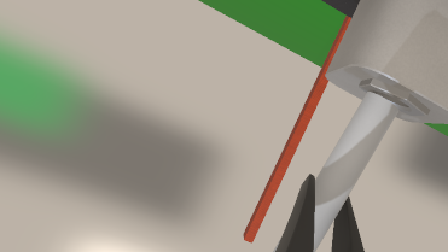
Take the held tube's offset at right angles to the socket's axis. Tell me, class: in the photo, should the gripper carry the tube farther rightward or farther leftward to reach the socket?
It should carry it farther rightward.
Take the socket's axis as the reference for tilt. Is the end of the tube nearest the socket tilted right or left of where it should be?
right
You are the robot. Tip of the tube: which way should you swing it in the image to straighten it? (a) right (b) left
b
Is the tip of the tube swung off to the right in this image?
Yes.
